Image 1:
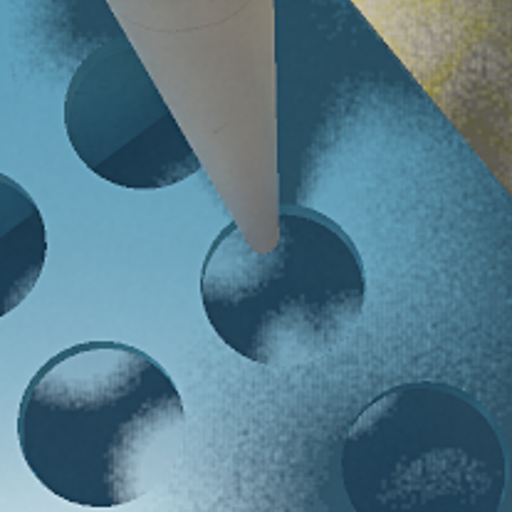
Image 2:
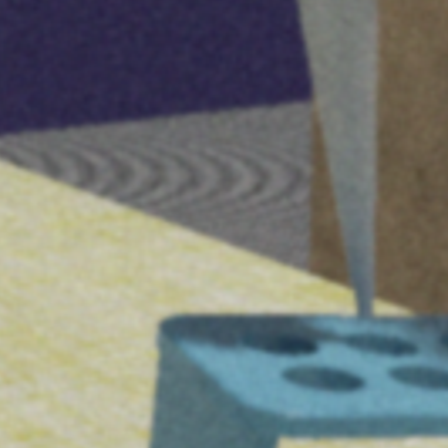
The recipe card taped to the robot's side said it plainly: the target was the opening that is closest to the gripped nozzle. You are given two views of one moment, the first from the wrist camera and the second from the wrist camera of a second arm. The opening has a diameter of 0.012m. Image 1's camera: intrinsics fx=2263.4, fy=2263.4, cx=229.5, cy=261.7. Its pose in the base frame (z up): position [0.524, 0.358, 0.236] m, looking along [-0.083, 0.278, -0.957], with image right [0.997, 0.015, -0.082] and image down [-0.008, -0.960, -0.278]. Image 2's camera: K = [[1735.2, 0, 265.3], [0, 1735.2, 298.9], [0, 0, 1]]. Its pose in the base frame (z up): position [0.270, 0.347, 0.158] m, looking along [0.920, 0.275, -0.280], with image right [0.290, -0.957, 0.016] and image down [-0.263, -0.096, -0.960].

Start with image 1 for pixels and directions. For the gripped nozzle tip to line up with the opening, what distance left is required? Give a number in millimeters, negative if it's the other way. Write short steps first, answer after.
Leading end at (263, 238), opening at (283, 284)
Gap along the axis ≈ 4.2 mm
Pushed straight in, it lands at (263, 250)
Its miss has a component of 19.8 px left
Scale that way ≈ 13.79 px/mm
Offset = 19.8 / 13.79 = 1.4 mm
Final answer: -1.4

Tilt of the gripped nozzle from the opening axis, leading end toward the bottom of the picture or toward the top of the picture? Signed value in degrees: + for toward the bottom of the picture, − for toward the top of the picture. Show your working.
Leading end at (263, 238)
30 mm back along its center line: (207, 40)
If it were straight, that would be at (260, 130)
The difference has a component of 93.5 px toward the top of the picture
At about 16.56 px/mm, that's 93.5 / 16.56 = 5.6 mm
Its tail end leans asin(5.6 / 30) = 11° that way, so its leading end points toward the bottom of the picture
Final answer: +11

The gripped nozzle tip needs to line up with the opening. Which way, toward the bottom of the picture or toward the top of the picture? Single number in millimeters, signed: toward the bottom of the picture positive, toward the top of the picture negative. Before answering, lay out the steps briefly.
Leading end at (263, 238), opening at (283, 284)
Gap along the axis ≈ 4.2 mm
Pushed straight in, it lands at (263, 250)
Its miss has a component of 33.8 px toward the top of the picture
Scale that way ≈ 13.52 px/mm
Offset = 33.8 / 13.52 = 2.5 mm
Final answer: +2.5
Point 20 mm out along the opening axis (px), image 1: (284, 225)
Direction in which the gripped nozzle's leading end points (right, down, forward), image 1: [0.12, 0.38, 0.92]
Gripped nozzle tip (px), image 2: (365, 316)
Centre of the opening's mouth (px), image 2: (380, 344)
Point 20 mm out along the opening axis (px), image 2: (397, 215)
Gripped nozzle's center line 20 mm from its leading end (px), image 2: (354, 187)
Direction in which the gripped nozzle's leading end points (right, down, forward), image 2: [0.10, 0.95, 0.29]
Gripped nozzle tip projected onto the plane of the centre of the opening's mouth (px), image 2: (361, 343)
